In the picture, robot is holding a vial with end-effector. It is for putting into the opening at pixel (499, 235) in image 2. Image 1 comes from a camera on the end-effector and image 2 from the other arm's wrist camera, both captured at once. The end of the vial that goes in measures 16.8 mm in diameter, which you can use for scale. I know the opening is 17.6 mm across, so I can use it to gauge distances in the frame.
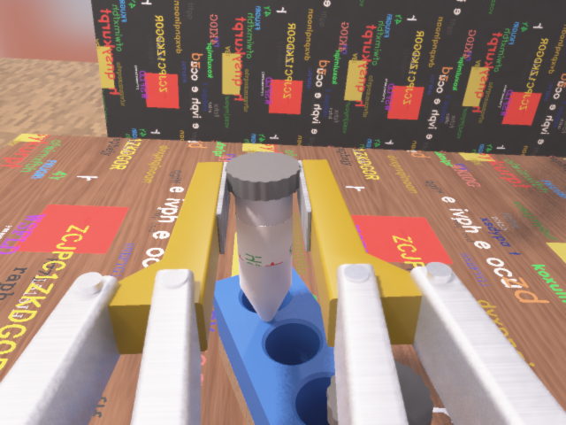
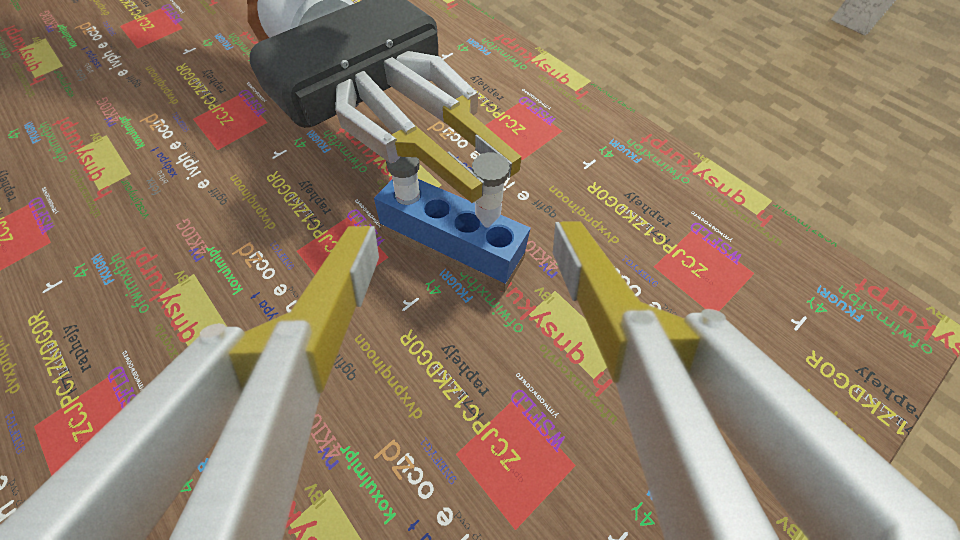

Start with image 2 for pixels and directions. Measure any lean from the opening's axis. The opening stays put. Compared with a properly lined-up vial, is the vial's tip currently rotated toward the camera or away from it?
The tip is rotated 4.0° away from the camera.
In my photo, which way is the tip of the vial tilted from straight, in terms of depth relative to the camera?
Away from the camera
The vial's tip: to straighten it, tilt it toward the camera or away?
Toward, by 4.0°.
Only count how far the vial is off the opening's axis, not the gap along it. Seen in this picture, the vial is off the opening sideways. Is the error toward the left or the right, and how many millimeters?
Toward the left, 8.9 mm
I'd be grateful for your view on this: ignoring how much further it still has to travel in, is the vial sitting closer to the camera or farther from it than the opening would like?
farther
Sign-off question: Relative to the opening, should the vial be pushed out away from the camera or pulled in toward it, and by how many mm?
In toward the camera, 7.8 mm
